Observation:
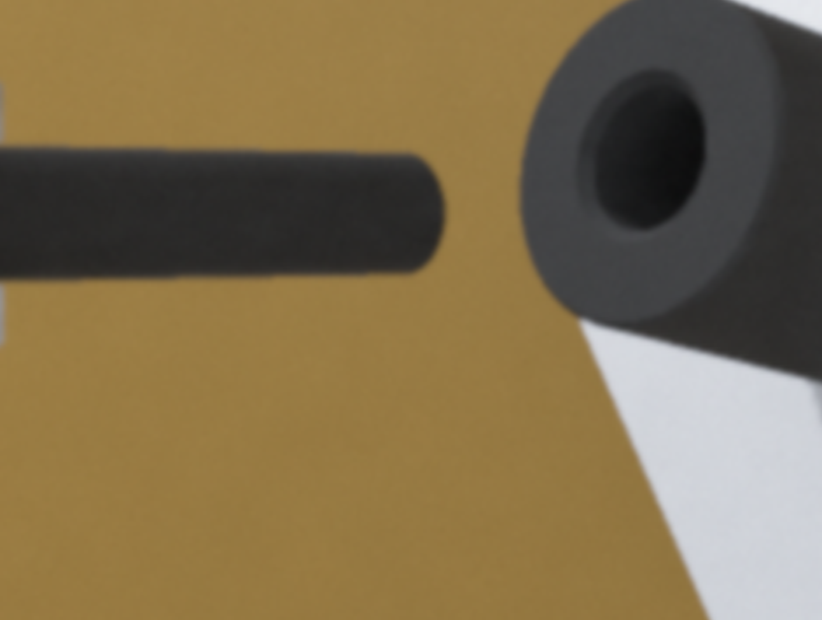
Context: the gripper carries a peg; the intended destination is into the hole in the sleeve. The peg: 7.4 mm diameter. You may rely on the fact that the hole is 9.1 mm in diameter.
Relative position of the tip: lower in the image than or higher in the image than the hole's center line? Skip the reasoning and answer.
Lower
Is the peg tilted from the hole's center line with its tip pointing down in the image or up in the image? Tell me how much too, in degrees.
12° up
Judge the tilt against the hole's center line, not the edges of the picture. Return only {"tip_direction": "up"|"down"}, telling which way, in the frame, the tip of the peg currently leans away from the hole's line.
{"tip_direction": "up"}
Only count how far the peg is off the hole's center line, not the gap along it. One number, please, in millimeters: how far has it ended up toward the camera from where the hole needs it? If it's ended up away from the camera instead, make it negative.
-7 mm
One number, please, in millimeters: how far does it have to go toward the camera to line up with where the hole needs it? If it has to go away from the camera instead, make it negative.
+7 mm
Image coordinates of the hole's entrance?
(640,155)
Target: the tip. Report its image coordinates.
(411,213)
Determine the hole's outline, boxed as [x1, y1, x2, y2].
[585, 82, 697, 229]
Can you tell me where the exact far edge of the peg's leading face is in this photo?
(378,203)
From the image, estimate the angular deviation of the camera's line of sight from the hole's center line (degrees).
46
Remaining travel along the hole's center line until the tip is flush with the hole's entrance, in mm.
10 mm
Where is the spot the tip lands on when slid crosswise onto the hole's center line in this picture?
(519,117)
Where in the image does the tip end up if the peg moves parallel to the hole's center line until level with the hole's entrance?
(531,246)
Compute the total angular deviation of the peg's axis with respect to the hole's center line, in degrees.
12
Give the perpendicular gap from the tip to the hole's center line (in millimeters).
10
